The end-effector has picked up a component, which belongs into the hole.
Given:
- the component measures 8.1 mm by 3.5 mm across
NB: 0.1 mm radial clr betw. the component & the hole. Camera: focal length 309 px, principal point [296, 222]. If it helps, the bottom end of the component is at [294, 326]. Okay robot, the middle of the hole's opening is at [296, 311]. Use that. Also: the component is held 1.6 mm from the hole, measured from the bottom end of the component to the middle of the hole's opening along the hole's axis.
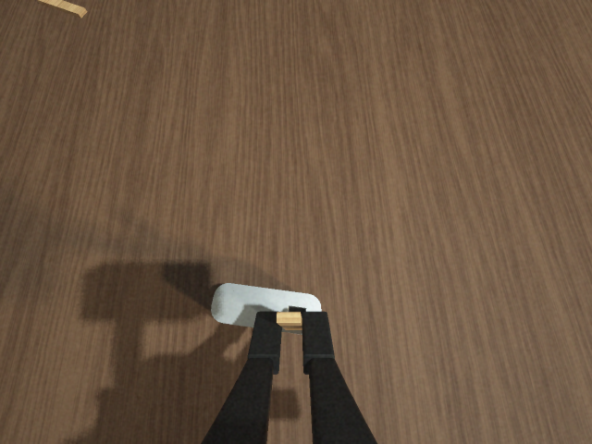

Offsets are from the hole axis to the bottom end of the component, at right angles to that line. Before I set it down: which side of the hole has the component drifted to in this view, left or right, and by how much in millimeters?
Left, 1 millimeter
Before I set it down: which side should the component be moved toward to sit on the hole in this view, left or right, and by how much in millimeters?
Right, 1 millimeter
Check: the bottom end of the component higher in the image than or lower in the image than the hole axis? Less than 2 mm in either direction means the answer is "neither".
Lower
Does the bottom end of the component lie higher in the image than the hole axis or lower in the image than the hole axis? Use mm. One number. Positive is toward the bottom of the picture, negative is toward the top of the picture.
7
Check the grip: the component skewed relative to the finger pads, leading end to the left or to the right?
Right
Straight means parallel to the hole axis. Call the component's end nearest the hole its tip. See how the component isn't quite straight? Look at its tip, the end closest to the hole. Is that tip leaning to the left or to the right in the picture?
Right
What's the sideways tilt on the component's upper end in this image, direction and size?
Left, 2°
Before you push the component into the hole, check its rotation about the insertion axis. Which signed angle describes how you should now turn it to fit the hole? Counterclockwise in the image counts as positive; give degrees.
-8°
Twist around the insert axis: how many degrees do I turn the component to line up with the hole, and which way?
8°, clockwise
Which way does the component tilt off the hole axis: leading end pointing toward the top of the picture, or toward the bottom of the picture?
Down
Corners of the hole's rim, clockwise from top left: [288, 306], [305, 308], [304, 316], [287, 314]
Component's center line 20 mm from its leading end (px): [292, 322]
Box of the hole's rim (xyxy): [287, 306, 305, 316]
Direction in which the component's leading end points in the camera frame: [0.04, 0.38, 0.92]
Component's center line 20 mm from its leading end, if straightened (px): [293, 324]
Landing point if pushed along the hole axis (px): [294, 326]
